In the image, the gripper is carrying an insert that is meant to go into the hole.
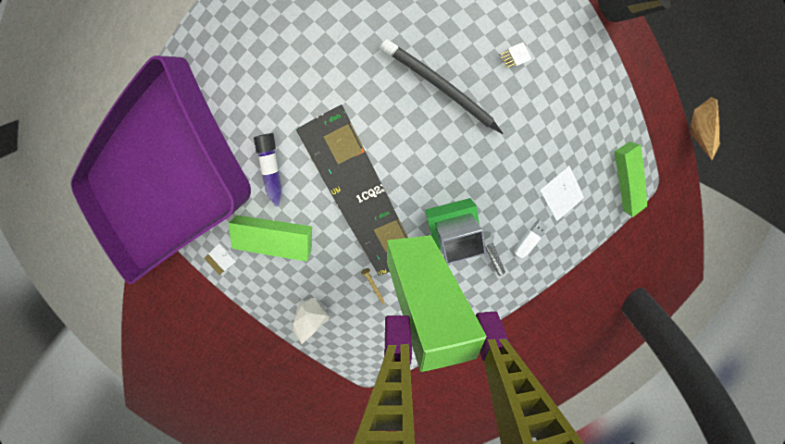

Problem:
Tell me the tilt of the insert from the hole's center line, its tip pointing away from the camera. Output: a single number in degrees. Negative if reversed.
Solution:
-9
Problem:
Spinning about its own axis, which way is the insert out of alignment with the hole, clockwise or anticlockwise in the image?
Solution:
It's out clockwise.
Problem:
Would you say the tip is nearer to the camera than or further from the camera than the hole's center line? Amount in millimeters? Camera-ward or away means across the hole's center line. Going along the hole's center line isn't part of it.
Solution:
nearer, 26.6 mm
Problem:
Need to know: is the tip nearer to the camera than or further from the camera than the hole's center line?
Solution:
nearer
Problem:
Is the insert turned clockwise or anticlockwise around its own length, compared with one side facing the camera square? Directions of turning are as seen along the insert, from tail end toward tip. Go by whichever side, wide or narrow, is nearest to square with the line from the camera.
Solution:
clockwise
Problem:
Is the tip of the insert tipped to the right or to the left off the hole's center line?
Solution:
left
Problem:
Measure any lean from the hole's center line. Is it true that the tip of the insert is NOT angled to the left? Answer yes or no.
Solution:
no
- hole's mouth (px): (464, 247)
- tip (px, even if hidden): (408, 248)
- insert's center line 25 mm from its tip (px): (420, 278)
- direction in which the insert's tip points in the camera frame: [-0.20, -0.51, 0.84]
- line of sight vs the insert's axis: 39 degrees
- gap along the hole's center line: 22.9 mm
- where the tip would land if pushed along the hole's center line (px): (406, 230)
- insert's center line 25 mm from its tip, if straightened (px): (412, 275)
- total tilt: 12 degrees
